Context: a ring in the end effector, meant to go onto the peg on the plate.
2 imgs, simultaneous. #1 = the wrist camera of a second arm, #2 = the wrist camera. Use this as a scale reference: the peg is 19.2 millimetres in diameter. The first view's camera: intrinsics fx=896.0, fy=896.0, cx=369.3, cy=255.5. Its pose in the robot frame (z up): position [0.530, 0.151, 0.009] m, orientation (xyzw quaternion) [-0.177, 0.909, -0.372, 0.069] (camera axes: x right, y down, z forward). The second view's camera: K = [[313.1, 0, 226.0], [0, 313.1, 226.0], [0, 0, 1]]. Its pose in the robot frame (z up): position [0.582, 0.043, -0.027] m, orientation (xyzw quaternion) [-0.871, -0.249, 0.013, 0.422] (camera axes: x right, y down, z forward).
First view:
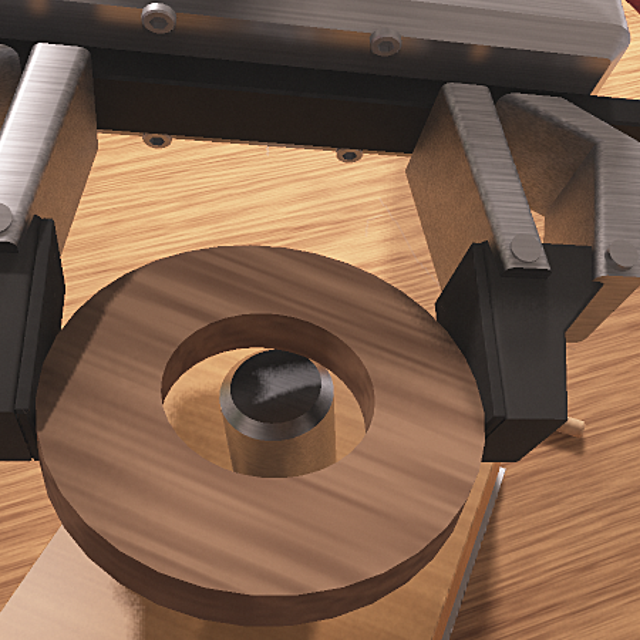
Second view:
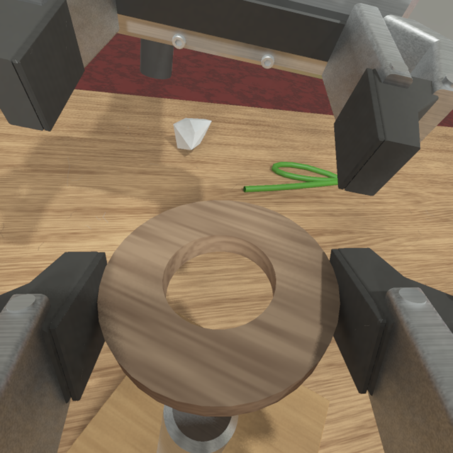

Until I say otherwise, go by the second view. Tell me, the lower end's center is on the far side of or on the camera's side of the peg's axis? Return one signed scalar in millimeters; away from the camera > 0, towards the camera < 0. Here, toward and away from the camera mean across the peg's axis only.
20
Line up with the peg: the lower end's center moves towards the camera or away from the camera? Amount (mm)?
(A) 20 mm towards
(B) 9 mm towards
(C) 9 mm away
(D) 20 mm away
A
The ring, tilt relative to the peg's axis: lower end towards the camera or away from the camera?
away
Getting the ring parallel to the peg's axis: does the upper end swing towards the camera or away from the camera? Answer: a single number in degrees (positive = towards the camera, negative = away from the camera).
-7
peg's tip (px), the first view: (275, 385)
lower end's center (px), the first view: (264, 423)
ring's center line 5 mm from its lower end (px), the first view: (268, 398)
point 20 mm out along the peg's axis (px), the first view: (266, 305)
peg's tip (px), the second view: (202, 406)
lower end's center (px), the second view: (219, 292)
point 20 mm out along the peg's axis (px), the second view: (216, 370)
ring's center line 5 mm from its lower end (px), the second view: (219, 281)
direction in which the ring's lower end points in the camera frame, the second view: [-0.01, 0.70, 0.71]
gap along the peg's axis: 20 mm
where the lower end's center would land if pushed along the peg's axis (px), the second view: (208, 331)
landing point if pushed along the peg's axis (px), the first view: (274, 496)
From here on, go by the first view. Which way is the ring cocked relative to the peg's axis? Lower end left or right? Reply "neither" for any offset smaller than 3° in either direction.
left
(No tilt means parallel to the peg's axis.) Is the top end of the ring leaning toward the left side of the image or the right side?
Right side
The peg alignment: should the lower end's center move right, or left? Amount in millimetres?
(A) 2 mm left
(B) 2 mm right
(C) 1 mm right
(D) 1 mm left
B
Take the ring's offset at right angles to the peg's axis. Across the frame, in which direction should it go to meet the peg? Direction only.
right
